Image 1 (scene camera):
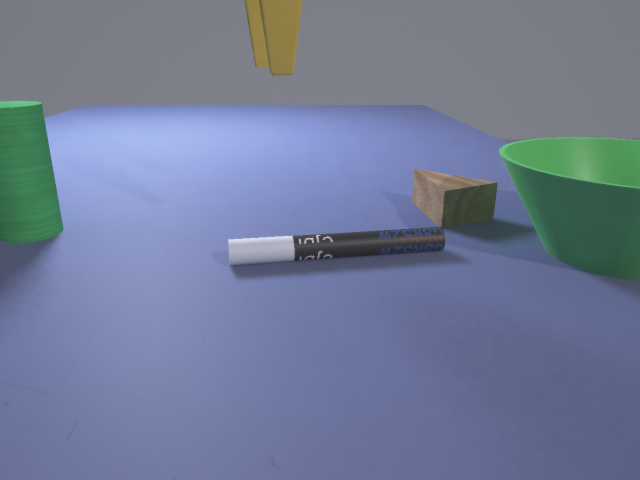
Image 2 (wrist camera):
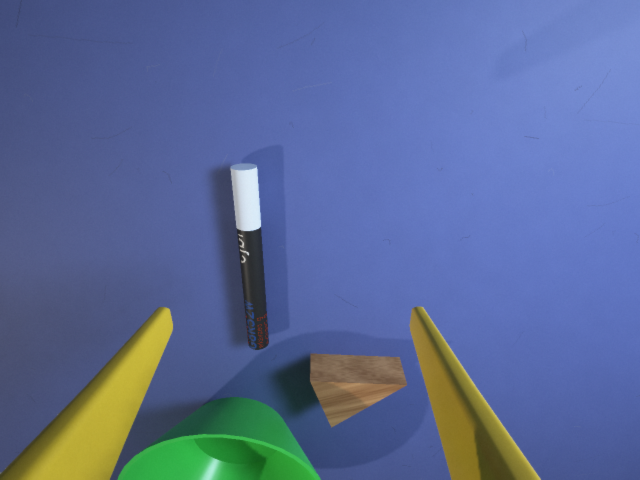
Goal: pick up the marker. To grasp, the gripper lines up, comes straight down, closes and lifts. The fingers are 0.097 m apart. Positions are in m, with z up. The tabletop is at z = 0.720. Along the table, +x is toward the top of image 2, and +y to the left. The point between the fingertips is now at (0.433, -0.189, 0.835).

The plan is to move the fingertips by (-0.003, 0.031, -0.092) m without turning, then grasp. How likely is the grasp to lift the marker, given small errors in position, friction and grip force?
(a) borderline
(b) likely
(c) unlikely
c

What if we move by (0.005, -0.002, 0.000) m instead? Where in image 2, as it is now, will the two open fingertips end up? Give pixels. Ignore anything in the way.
(173, 307) and (416, 306)

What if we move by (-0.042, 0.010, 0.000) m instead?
(165, 392) and (378, 392)

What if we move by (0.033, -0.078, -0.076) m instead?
(352, 182) and (528, 182)

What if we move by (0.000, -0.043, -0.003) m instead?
(277, 312) and (511, 311)

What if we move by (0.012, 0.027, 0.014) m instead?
(76, 316) and (348, 315)

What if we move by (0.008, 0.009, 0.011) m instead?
(133, 319) and (395, 319)

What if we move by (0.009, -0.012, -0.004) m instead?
(200, 293) and (439, 293)
